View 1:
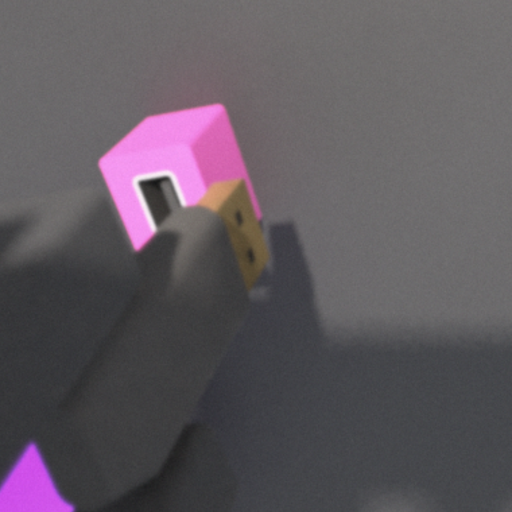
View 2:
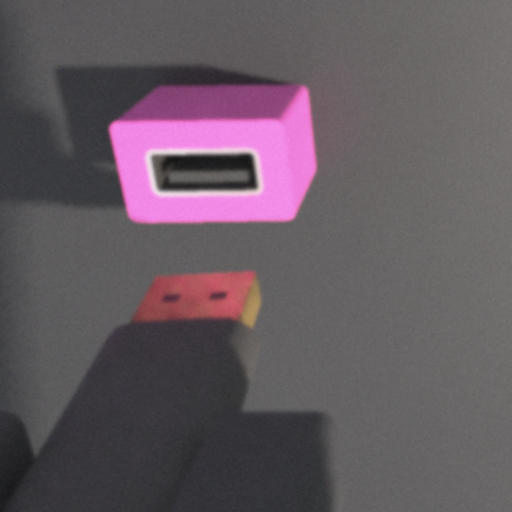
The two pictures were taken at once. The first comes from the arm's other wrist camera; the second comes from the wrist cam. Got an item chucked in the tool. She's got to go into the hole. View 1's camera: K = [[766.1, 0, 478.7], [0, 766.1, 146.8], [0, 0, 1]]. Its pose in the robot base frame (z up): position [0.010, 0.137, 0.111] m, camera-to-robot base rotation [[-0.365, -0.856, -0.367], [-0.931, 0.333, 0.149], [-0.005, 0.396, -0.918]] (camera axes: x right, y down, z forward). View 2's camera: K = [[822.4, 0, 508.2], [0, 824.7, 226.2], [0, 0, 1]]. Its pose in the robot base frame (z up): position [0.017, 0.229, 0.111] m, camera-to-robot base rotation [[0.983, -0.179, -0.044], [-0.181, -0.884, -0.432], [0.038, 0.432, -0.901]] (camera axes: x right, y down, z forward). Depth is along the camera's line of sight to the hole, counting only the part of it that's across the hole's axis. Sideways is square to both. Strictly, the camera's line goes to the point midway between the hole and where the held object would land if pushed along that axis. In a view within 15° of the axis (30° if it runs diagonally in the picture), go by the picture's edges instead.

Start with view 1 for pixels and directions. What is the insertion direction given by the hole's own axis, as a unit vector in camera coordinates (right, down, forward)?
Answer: [0.01, -0.40, 0.92]
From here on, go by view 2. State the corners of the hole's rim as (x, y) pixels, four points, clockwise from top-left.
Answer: (149, 153), (254, 152), (259, 190), (157, 192)
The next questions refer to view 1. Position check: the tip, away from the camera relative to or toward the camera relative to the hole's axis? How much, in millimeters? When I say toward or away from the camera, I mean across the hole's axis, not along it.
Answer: Toward, 10 mm
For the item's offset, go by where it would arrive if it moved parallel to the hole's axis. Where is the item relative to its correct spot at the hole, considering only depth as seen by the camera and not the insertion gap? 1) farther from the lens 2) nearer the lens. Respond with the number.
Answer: 2
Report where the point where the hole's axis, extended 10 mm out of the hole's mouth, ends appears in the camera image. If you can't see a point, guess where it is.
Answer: (139, 253)
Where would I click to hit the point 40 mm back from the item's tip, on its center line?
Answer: (95, 423)
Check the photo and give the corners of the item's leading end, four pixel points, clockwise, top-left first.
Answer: (212, 182), (245, 176), (270, 257), (238, 263)
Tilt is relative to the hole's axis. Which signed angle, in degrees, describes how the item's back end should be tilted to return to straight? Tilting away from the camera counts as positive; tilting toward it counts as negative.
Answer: +3°
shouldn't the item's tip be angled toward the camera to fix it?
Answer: yes
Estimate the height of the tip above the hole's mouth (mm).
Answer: 6 mm
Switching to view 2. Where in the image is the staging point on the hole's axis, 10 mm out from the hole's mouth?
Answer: (178, 205)
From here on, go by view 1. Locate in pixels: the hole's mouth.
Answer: (168, 216)
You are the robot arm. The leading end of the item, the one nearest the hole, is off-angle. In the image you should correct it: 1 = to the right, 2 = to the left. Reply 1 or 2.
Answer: 2
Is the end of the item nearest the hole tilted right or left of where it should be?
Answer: right
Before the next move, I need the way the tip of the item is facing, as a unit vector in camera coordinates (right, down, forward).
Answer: [0.01, -0.33, 0.94]
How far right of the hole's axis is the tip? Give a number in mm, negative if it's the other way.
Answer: 8
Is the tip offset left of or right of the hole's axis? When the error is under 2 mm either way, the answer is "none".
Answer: Right
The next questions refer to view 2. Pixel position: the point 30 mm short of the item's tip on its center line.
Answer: (135, 456)
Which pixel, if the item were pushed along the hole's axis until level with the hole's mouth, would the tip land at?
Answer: (223, 265)
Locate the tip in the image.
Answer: (209, 289)
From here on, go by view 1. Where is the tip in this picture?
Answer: (241, 220)
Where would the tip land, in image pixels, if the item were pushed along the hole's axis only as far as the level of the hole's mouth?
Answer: (254, 199)
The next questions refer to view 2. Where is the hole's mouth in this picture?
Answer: (205, 172)
